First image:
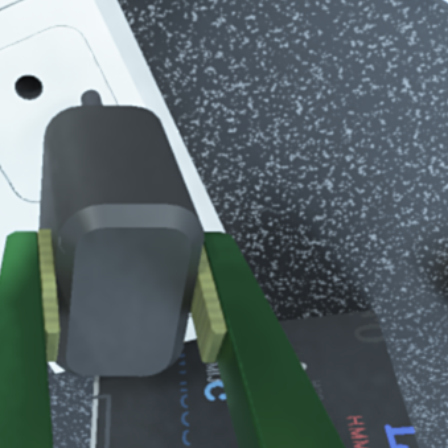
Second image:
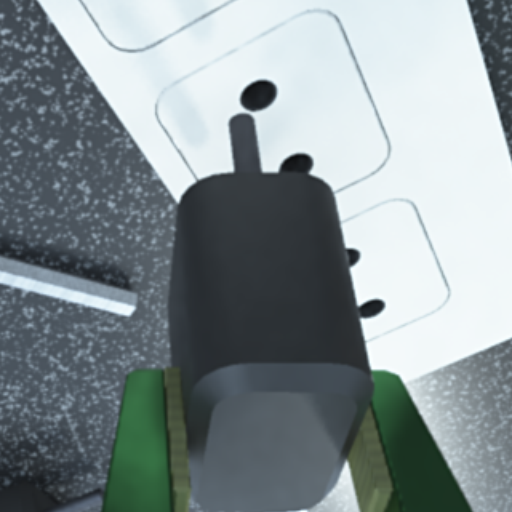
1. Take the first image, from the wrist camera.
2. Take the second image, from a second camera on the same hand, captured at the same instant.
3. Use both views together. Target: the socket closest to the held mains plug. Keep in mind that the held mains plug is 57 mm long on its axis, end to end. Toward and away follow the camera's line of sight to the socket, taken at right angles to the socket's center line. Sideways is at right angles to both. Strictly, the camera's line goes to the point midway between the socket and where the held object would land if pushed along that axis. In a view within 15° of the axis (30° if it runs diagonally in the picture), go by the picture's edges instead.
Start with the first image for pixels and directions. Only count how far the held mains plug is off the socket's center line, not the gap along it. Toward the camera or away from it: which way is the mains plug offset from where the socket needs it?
Toward
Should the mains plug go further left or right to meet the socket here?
left
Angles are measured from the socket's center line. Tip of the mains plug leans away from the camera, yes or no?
Yes
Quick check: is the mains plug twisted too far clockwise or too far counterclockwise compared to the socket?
clockwise
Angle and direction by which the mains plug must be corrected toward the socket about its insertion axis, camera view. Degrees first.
29° counterclockwise
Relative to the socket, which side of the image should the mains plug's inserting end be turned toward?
Right
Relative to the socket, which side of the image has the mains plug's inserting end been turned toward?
Left
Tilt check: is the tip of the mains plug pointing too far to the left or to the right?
left
